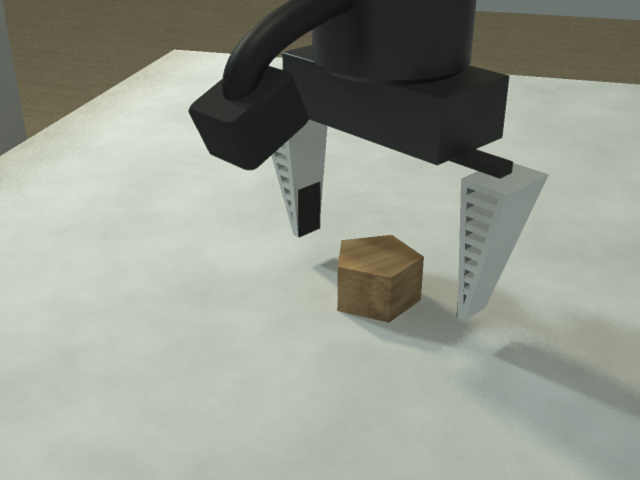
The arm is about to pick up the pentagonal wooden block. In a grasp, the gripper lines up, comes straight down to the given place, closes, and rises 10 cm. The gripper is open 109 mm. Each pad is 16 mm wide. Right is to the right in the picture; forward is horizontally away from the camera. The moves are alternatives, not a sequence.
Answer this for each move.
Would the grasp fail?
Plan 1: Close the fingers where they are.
No
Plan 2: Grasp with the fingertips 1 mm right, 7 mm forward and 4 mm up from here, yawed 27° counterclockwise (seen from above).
No
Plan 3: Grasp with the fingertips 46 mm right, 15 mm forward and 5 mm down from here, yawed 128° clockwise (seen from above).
Yes
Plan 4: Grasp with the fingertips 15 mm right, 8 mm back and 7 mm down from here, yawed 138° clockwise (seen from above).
No
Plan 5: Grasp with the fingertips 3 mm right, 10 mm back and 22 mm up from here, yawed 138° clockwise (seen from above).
Yes
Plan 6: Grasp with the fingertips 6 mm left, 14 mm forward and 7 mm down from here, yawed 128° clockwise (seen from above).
No
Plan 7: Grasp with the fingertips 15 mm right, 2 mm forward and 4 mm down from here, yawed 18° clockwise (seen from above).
No
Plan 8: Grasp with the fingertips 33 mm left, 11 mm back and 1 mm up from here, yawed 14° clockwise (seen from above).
Yes
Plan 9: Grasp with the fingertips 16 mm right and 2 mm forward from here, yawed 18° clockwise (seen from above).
No
